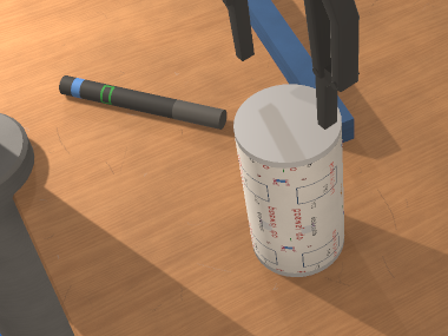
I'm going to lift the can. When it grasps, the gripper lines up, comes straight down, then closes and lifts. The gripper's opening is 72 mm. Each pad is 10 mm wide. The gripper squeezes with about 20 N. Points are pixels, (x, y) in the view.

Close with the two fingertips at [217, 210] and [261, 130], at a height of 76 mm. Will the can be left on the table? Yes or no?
Yes
